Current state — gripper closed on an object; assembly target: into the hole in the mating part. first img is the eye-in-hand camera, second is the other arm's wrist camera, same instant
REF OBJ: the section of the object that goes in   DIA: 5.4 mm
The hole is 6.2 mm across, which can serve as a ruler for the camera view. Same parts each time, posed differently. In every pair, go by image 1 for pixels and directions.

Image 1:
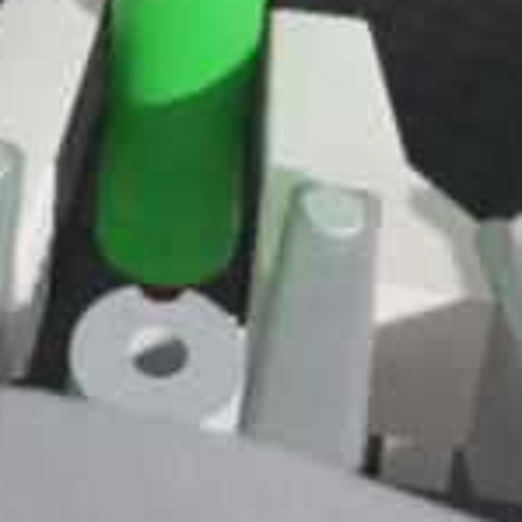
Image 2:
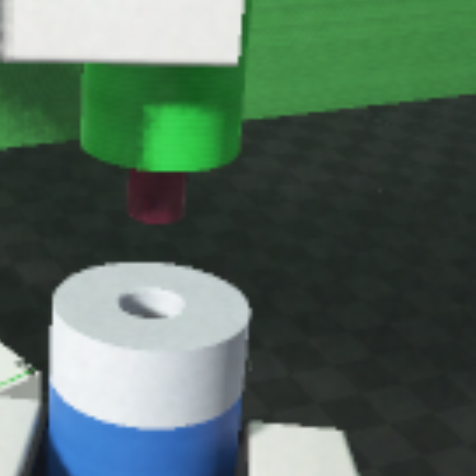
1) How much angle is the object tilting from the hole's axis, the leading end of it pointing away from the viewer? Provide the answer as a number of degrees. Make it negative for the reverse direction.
0
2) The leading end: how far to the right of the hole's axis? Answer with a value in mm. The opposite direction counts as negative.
-0.3
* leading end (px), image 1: (161, 284)
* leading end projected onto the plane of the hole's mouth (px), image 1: (155, 352)

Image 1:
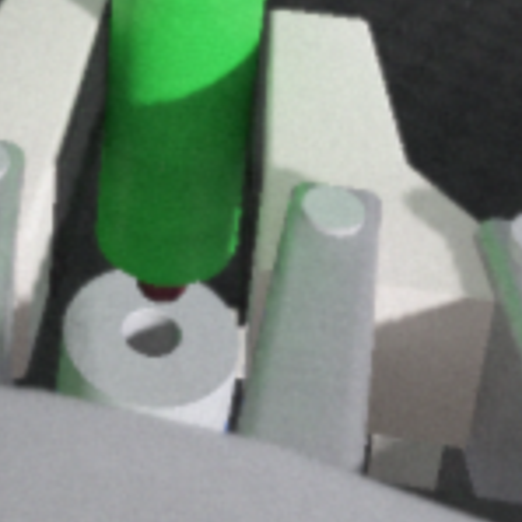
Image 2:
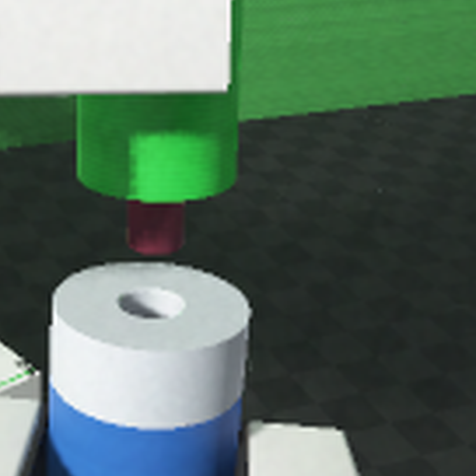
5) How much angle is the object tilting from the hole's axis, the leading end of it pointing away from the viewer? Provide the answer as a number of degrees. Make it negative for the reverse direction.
2
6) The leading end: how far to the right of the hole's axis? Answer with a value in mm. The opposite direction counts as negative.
0.3
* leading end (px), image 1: (161, 284)
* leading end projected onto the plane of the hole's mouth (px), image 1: (155, 333)

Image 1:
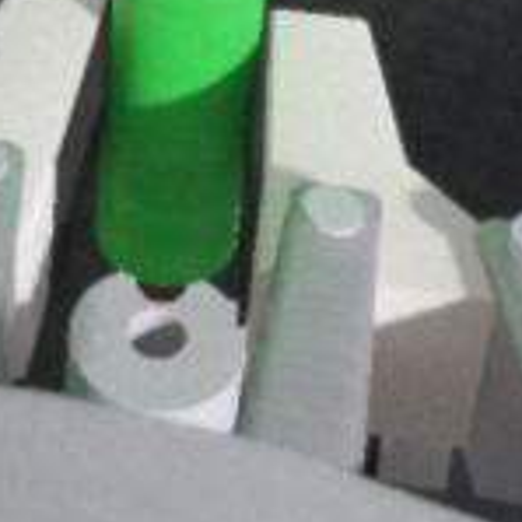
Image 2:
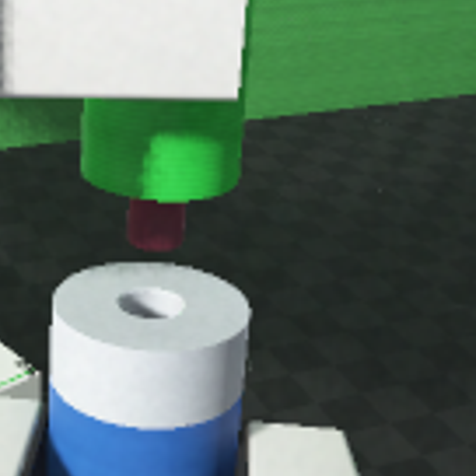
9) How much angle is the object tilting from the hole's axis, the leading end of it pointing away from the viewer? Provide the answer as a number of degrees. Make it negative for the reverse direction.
0
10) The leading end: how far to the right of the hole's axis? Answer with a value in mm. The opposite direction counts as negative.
0.0
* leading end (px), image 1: (161, 284)
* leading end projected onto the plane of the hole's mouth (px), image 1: (157, 334)

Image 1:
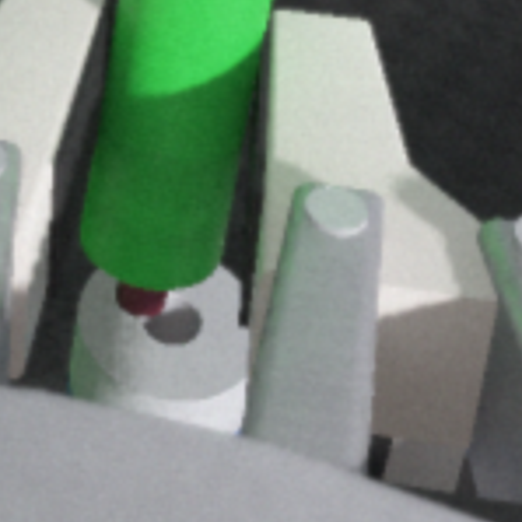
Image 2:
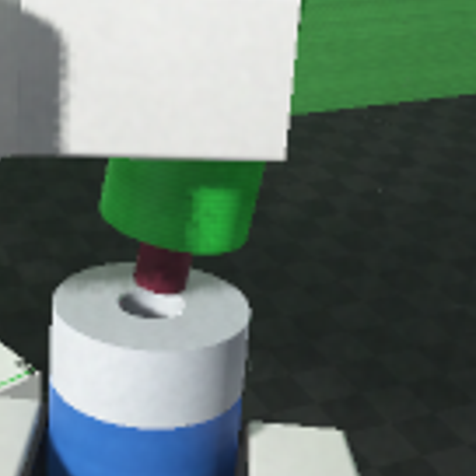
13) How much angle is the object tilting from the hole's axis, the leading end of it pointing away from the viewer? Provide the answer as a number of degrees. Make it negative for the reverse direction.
-8
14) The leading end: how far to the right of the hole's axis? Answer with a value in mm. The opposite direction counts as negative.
-3.5
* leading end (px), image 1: (140, 300)
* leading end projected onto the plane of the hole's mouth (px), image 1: (139, 304)
